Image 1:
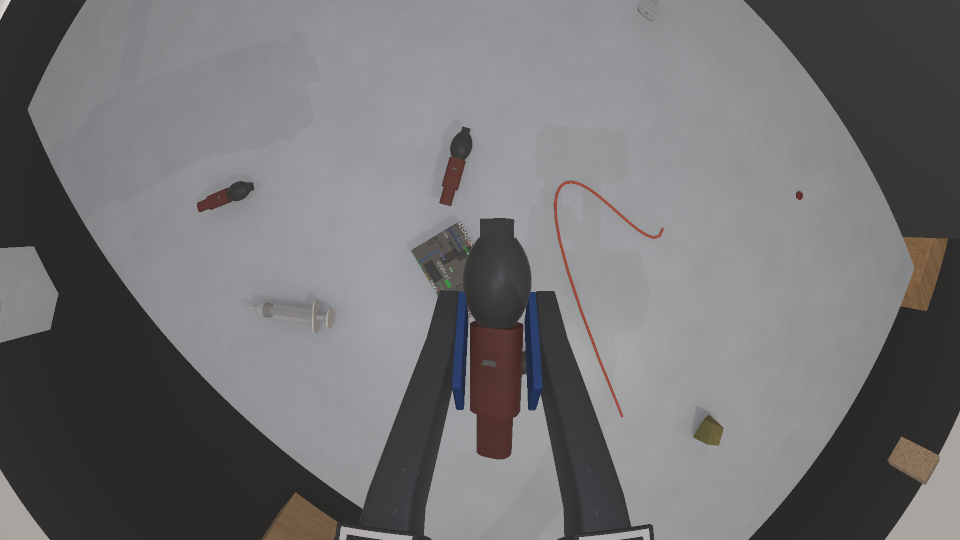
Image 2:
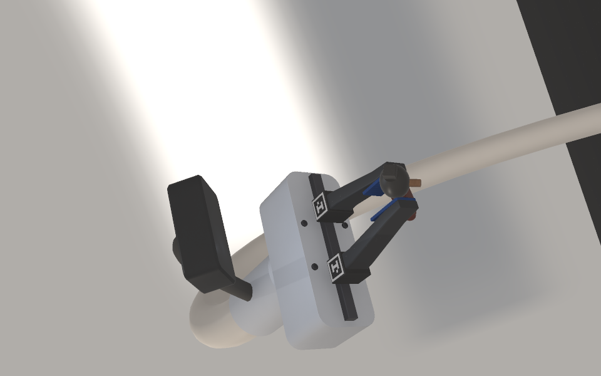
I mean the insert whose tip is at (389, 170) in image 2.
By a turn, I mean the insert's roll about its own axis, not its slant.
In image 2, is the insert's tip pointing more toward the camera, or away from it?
Toward

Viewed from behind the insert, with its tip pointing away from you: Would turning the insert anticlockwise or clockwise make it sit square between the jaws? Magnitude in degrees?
22 deg clockwise
